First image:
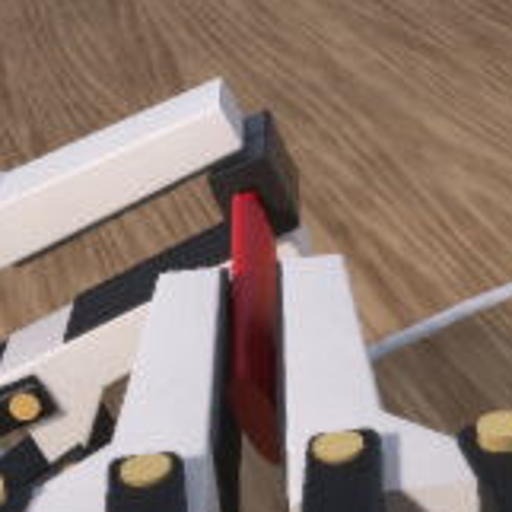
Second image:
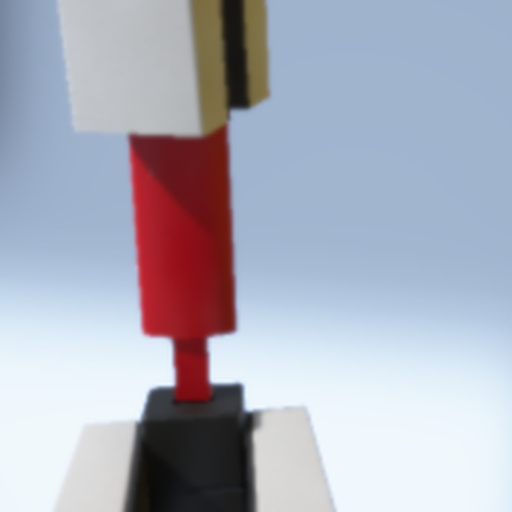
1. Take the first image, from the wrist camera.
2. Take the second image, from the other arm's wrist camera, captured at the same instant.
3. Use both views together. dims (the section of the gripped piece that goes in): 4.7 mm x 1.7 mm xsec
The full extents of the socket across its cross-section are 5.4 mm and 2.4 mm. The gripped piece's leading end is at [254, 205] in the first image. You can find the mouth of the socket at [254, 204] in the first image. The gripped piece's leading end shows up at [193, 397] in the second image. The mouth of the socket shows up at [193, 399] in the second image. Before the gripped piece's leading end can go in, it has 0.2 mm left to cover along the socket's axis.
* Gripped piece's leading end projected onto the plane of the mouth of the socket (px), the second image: [193, 399]
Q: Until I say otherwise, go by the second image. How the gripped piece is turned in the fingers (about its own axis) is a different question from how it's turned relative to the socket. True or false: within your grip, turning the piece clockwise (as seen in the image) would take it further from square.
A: False
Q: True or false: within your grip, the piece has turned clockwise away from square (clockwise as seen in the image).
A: False
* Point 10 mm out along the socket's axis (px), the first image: [253, 228]
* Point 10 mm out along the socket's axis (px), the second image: [186, 330]
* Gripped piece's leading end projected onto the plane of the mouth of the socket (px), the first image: [254, 204]
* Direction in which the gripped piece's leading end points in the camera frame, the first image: [-0.11, -0.31, 0.94]
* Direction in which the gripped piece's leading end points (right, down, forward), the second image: [0.01, 0.95, 0.31]
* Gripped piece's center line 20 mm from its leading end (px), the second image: [185, 257]
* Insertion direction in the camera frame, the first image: [-0.09, -0.29, 0.95]
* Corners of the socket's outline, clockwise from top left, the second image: [174, 396], [213, 394], [212, 401], [172, 404]
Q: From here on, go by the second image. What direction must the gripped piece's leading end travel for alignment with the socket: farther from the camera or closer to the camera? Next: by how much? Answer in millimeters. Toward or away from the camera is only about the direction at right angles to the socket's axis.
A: 0.0 mm
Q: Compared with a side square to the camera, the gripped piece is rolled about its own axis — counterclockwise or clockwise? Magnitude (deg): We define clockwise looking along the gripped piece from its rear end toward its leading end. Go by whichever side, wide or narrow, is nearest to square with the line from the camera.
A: Can't tell exactly from this view: probably between 19° clockwise and 20° counterclockwise. A closer look or another angle would help.
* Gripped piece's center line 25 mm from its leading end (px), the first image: [256, 276]
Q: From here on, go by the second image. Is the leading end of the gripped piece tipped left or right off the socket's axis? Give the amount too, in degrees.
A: 2° left
